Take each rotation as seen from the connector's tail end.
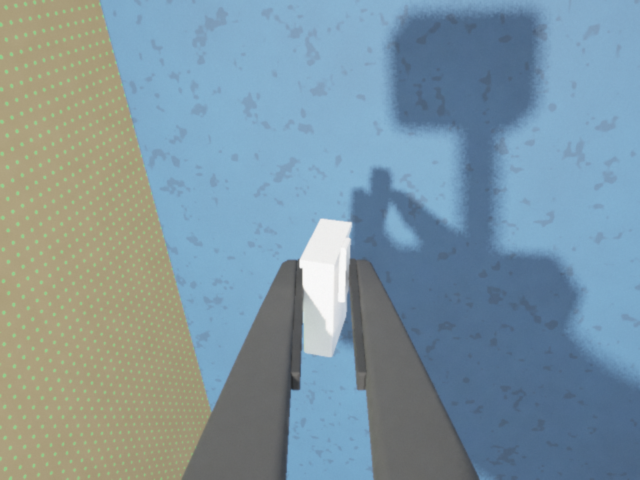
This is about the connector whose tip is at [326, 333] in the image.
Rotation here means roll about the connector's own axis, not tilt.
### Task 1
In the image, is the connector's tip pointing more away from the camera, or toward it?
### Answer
away
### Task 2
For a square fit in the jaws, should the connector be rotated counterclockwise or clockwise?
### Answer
counterclockwise
